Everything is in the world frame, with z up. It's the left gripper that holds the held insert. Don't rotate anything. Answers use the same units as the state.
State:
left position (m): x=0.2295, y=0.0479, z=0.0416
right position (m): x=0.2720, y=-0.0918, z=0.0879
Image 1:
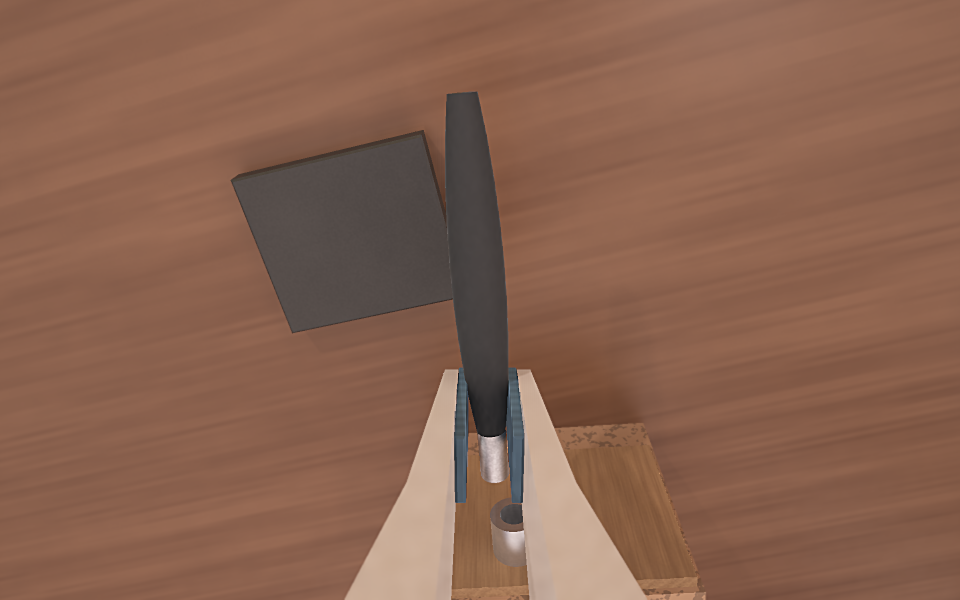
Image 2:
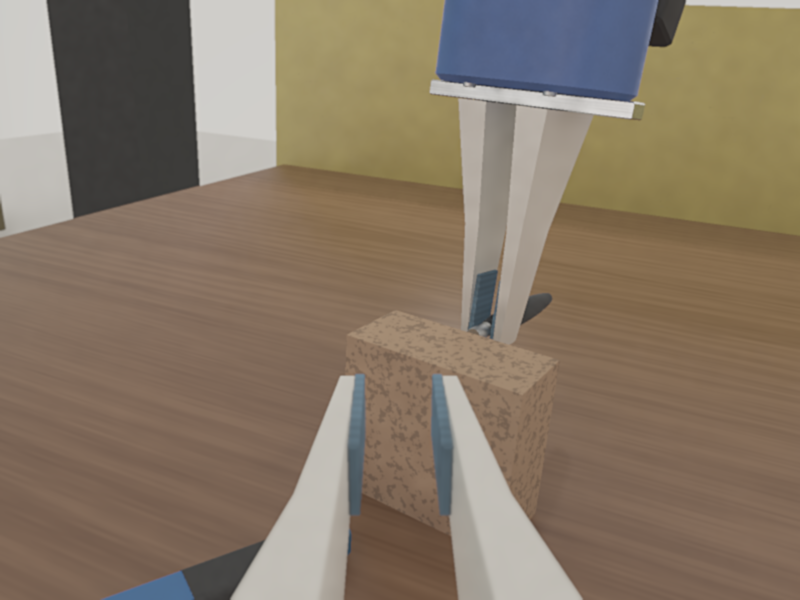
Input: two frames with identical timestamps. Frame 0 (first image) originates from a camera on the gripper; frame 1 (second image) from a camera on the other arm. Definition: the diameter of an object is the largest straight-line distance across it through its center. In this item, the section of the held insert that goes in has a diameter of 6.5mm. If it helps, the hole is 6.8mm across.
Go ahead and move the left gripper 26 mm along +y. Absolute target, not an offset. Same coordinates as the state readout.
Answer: x=0.2295, y=0.0739, z=0.0416
